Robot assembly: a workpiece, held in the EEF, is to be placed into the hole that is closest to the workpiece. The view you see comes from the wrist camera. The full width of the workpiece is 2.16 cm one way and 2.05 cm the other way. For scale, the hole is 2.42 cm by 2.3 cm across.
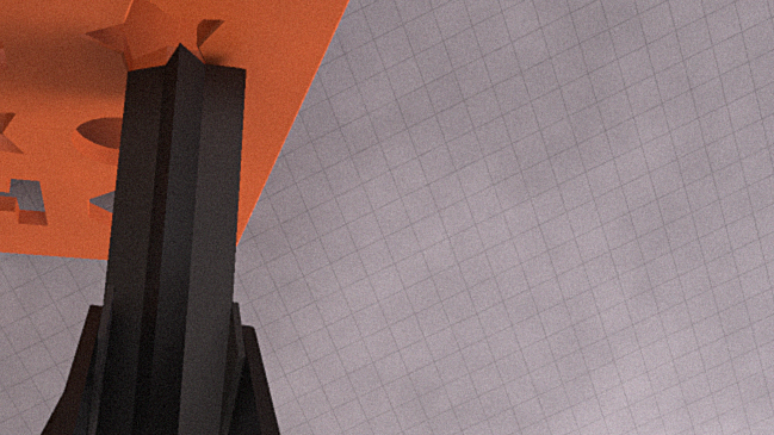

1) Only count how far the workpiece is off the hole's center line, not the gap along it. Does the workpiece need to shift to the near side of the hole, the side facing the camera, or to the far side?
near

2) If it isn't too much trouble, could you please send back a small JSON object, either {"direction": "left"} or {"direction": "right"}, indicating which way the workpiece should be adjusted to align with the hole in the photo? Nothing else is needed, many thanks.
{"direction": "left"}

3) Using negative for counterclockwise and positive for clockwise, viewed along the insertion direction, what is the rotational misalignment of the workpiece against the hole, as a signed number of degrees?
+4.4°

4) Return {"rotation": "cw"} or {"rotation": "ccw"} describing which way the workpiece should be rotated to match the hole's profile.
{"rotation": "ccw"}

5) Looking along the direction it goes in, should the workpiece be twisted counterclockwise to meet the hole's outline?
Yes.

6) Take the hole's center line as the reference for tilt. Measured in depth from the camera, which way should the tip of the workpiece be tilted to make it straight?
Toward the camera

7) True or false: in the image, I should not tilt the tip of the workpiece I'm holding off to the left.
False
